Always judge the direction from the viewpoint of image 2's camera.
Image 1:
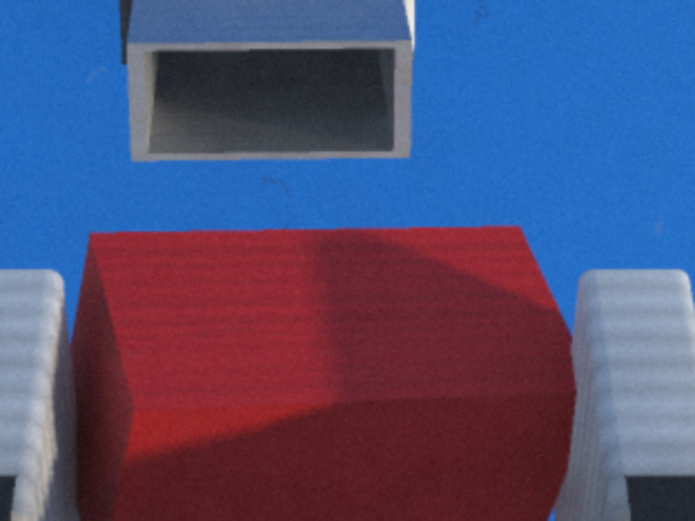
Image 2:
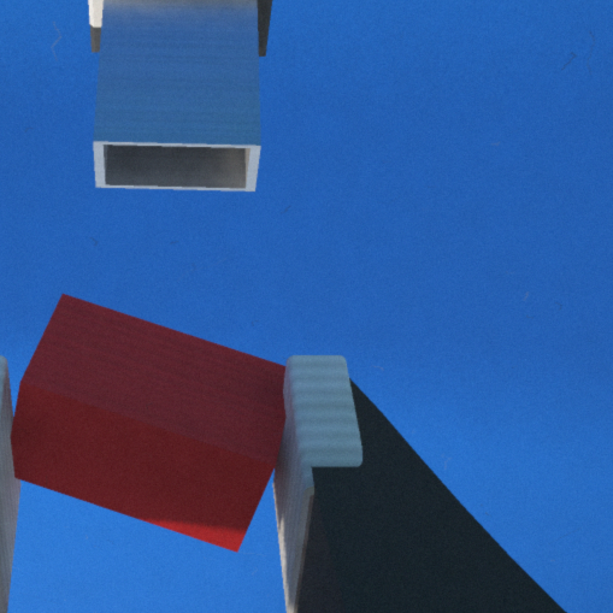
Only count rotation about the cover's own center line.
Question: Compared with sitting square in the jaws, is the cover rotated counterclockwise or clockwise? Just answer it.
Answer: Clockwise

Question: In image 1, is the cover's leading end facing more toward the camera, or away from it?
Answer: Away
